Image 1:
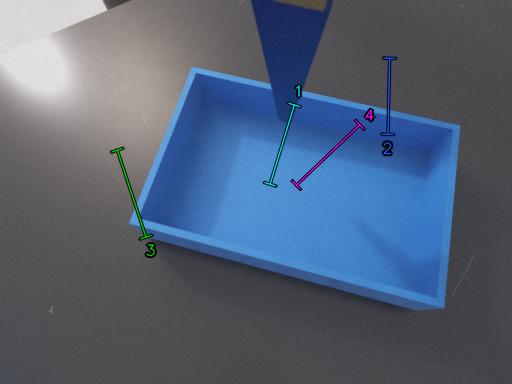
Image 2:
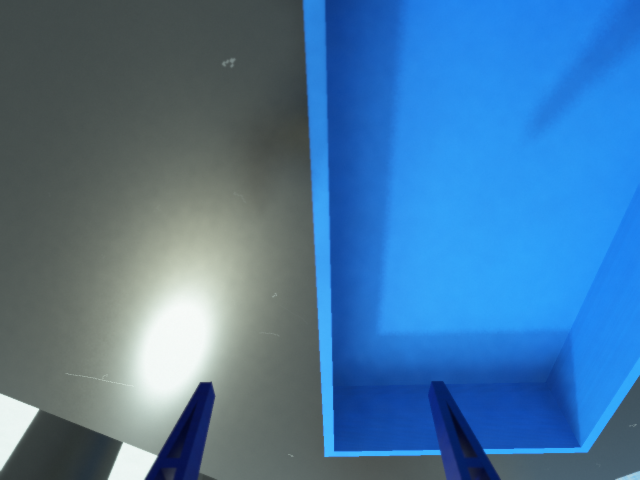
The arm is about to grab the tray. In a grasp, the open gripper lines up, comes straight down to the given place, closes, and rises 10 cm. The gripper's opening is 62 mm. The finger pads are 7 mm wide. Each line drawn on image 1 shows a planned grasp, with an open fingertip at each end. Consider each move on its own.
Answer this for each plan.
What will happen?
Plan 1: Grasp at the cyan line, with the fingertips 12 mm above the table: It's held firmly, and lifts cleanly.
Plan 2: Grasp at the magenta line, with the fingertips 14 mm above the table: A finger hits the tray on the way in.
